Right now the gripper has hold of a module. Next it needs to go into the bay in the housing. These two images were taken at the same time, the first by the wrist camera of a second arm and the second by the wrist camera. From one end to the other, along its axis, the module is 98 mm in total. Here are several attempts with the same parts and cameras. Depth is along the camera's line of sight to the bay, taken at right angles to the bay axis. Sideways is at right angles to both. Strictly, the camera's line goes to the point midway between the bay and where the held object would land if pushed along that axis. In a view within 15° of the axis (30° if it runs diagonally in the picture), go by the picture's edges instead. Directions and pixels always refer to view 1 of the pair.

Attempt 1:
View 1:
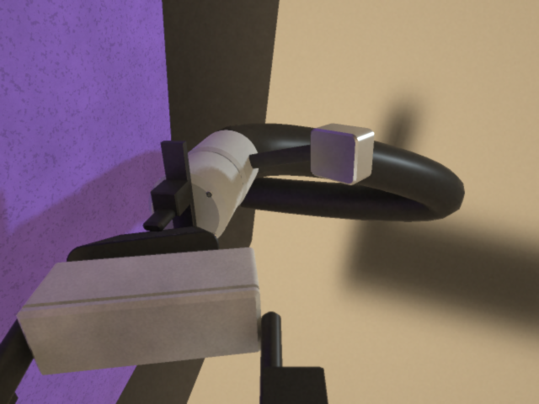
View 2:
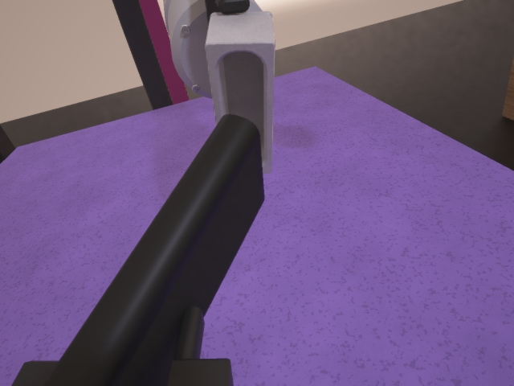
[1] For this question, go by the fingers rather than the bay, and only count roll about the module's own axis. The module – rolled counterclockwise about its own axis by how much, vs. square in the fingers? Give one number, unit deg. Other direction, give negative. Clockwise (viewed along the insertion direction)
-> 2.4
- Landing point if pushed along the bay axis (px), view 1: [137, 283]
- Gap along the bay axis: 18.1 mm

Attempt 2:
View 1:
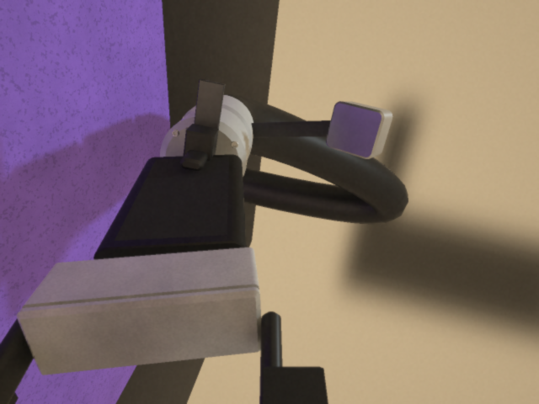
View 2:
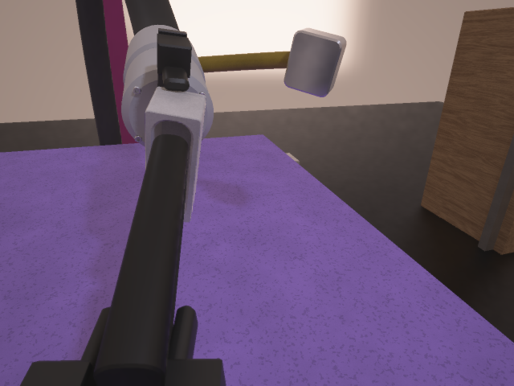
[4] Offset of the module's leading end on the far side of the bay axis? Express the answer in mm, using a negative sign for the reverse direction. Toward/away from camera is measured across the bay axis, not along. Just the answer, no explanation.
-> -2.3
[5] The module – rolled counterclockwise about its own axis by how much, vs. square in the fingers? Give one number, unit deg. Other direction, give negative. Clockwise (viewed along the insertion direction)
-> -12.0
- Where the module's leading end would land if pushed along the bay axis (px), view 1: [167, 279]
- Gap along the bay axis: 12.2 mm

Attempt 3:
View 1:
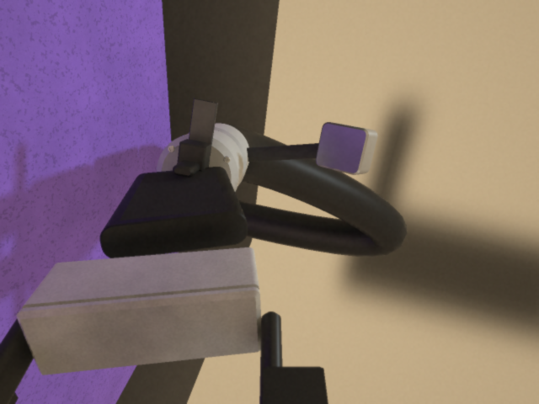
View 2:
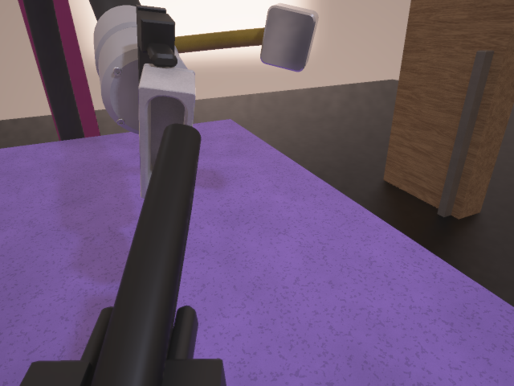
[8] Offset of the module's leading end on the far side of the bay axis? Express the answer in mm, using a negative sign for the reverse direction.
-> -8.6
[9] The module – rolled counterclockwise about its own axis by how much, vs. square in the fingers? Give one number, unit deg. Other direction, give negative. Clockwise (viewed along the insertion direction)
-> -14.0
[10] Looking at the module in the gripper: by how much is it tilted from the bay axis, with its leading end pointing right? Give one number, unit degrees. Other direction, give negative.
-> 3.0
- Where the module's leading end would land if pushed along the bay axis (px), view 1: [169, 265]
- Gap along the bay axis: 22.0 mm
